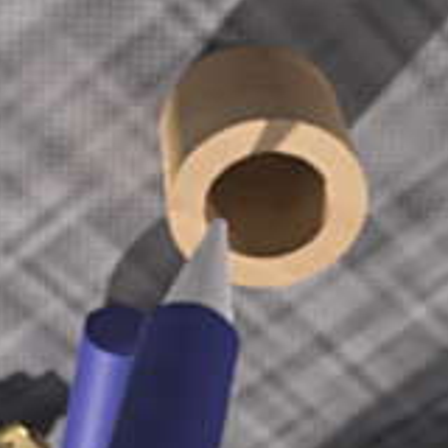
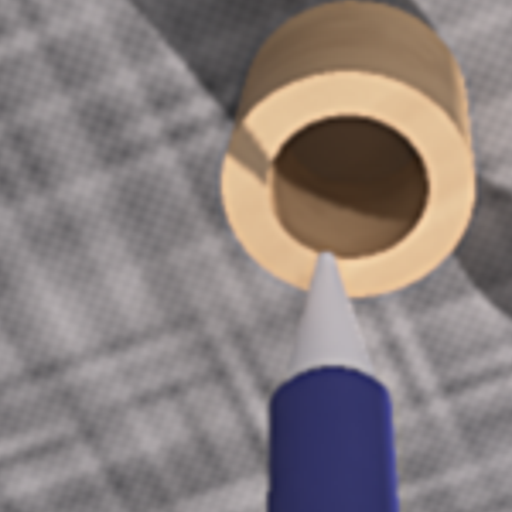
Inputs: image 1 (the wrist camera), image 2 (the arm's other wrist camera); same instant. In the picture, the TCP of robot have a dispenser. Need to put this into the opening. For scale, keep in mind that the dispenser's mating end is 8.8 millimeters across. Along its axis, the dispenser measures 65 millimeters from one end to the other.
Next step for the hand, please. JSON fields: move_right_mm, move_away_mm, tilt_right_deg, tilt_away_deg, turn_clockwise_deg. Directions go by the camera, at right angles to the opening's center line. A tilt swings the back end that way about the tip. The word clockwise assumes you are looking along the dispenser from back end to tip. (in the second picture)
{"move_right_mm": 1.6, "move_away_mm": -6.1, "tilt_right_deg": -6, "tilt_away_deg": -17, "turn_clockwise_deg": 0}
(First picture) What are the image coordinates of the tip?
(219, 223)
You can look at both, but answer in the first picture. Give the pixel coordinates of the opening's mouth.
(267, 206)
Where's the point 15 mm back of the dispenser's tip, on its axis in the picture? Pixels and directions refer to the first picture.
(194, 322)
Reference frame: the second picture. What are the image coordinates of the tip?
(325, 258)
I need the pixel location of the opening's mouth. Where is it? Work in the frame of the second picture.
(348, 188)
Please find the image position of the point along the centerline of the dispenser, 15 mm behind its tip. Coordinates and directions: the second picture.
(329, 388)
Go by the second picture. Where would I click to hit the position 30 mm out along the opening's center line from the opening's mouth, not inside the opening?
(333, 374)
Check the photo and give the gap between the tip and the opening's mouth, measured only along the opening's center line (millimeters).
3 mm
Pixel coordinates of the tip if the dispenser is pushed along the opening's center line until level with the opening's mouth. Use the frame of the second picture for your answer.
(327, 241)
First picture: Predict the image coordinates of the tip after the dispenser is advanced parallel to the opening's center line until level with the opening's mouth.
(216, 207)
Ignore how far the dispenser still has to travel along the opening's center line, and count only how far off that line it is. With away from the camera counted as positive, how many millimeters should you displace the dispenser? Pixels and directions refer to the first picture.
1 mm
